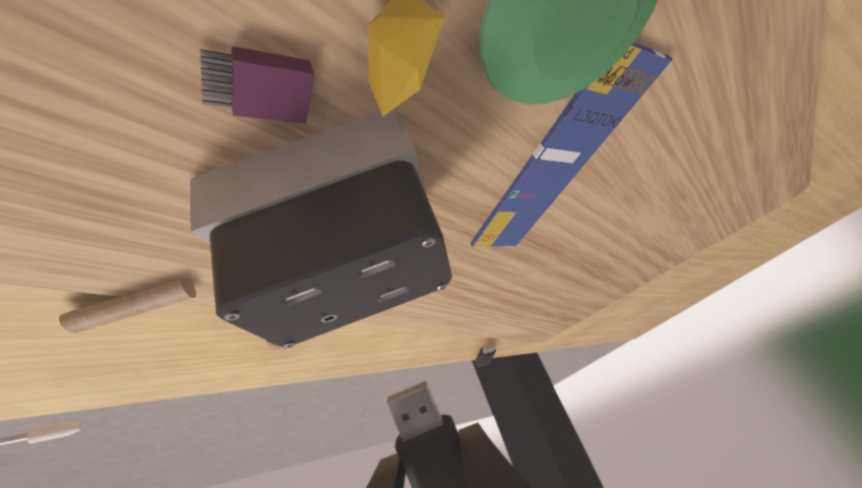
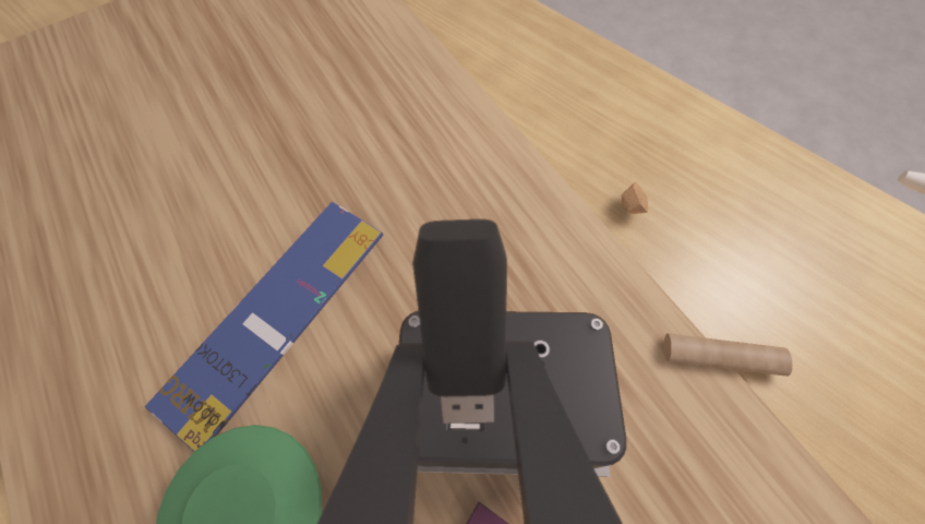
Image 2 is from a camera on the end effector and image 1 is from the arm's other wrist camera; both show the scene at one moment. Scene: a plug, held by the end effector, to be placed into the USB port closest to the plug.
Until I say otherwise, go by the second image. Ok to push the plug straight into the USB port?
No. Swing the plug's back end 30° down in the image, pivoting on its tip. Twist it 2° clockwise, as seen from its back end. Shift the plug 1 mm left and 4 mm up in the image. Then slide it straight in.
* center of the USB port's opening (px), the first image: (376, 269)
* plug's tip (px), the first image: (406, 391)
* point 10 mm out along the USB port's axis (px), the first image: (384, 295)
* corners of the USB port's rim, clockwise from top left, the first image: (356, 272), (392, 259), (395, 265), (360, 278)
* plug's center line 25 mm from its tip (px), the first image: (440, 471)
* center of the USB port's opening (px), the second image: (465, 422)
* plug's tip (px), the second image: (468, 415)
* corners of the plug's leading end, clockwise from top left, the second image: (444, 408), (492, 407), (493, 422), (443, 424)
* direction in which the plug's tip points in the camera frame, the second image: [0.04, 0.86, 0.52]
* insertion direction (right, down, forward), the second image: [0.02, 0.48, 0.88]
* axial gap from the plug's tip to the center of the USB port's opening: 42 mm
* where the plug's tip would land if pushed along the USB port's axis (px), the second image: (469, 436)
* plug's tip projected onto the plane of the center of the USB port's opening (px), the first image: (368, 265)
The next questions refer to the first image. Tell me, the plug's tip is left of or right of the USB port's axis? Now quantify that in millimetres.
left, 2 mm
